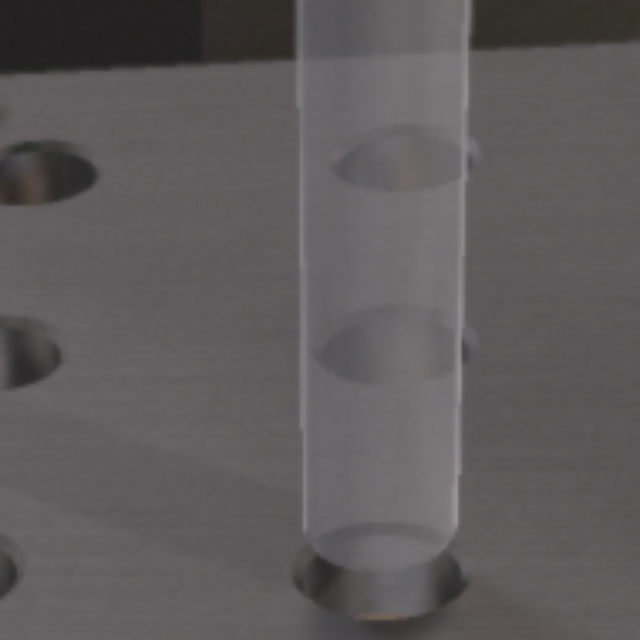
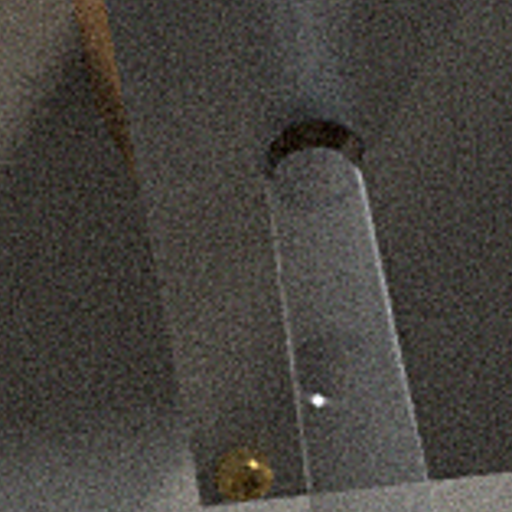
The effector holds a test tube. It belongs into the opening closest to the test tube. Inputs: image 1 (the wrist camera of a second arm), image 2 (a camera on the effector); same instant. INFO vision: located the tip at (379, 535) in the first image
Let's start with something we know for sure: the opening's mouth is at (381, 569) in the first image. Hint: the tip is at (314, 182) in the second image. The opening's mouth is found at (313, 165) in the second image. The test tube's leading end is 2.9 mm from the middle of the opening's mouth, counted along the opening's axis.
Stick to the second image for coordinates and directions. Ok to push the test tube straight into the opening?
Yes. It's lined up and straight, so guide it straight in.
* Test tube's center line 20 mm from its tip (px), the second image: (339, 323)
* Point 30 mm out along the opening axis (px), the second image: (350, 382)
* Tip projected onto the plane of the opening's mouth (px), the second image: (311, 165)
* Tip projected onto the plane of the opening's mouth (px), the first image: (379, 571)
